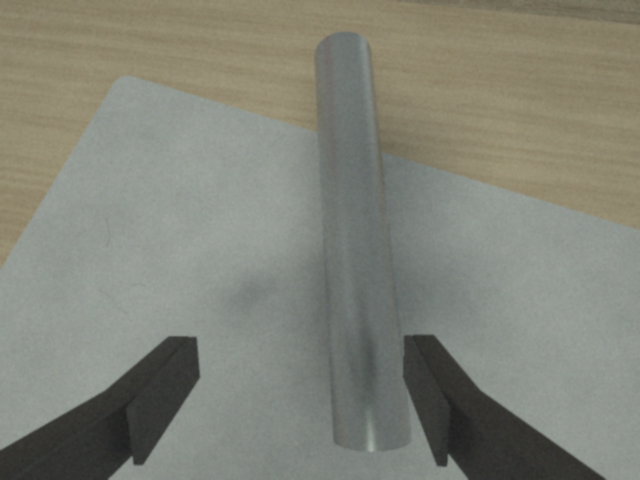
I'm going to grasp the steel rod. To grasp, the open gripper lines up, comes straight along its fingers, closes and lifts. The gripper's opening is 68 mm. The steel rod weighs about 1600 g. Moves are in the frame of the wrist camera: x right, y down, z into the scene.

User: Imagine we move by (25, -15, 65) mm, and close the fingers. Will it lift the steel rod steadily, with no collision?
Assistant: No

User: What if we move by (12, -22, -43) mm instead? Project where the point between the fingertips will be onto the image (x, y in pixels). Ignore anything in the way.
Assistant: (345, 320)

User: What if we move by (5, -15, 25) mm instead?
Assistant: (316, 299)

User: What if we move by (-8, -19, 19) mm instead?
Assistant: (283, 291)

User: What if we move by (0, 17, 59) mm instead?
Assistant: (306, 348)

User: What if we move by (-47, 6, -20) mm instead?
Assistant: (122, 403)
